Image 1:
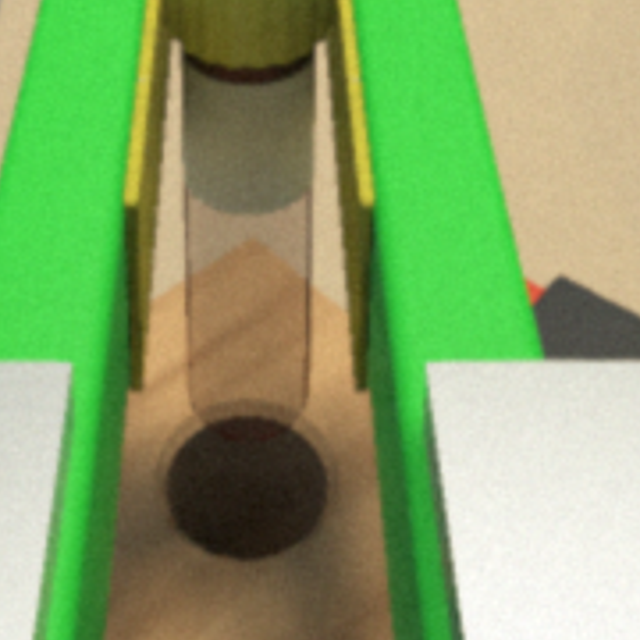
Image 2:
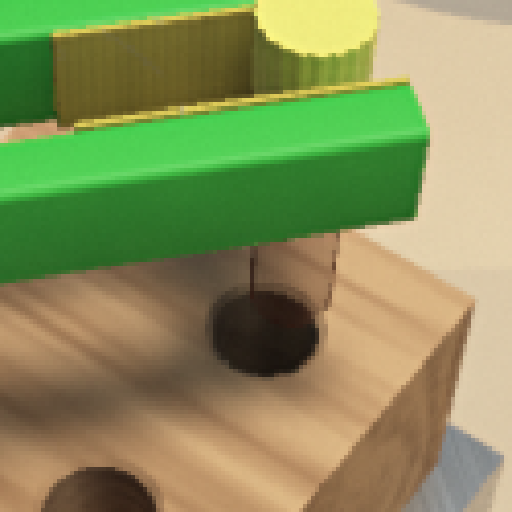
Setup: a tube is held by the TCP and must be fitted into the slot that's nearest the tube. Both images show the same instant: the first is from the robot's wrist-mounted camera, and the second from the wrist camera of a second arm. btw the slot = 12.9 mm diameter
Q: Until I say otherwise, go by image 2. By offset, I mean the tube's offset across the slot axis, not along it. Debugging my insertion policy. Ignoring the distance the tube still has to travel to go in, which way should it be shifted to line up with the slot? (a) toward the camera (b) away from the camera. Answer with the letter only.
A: a
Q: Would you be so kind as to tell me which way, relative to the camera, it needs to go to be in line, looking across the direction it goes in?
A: Toward the camera
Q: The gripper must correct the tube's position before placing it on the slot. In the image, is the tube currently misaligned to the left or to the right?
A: To the right
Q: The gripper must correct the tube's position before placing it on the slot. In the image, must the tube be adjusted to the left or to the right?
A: To the left
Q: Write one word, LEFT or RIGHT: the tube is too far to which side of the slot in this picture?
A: RIGHT
